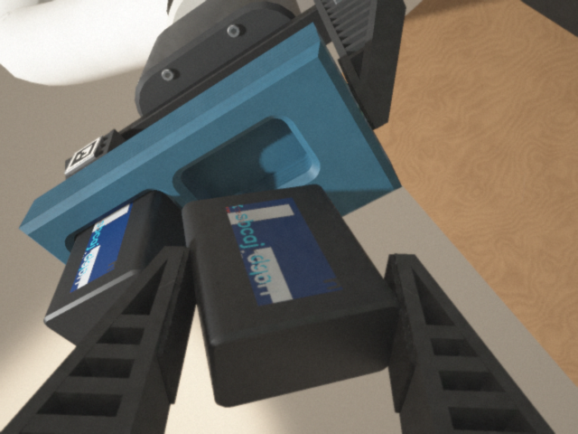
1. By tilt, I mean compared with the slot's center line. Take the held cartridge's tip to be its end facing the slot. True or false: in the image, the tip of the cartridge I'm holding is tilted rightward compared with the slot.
False

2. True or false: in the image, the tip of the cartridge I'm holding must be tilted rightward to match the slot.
True

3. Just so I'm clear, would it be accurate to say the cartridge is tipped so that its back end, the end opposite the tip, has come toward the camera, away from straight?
Yes

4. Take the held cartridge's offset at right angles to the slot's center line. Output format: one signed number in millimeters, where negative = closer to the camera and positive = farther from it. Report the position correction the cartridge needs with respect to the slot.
2.2

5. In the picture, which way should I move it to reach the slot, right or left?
left

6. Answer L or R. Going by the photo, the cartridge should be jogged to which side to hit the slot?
L

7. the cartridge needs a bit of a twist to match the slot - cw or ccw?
ccw

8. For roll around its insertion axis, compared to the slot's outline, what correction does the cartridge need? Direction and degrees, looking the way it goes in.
Counterclockwise 32°
